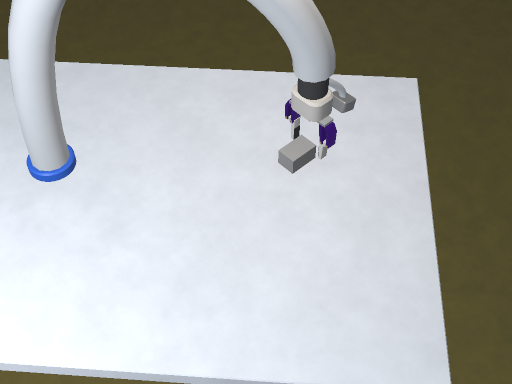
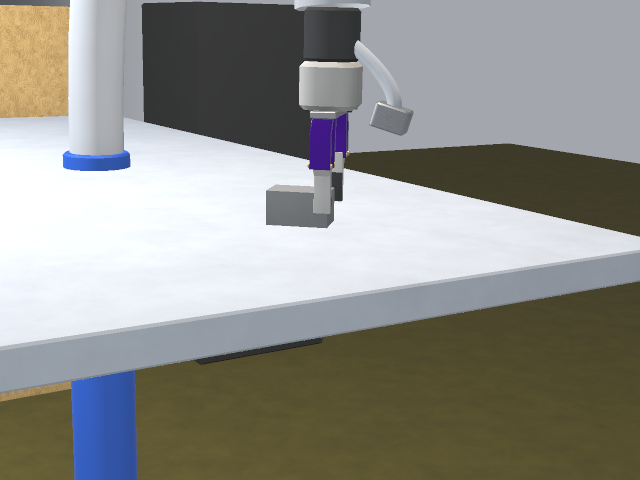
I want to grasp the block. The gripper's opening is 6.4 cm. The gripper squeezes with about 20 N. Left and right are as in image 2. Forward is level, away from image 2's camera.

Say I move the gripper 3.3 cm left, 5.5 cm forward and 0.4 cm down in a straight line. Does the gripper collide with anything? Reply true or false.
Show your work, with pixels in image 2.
Path of the gripper's tip: (328, 206) to (296, 200)
Height above the table: 1.8 cm to 1.5 cm
After 1.9 cm, a finger hits the block at (321, 193).
Answer: true
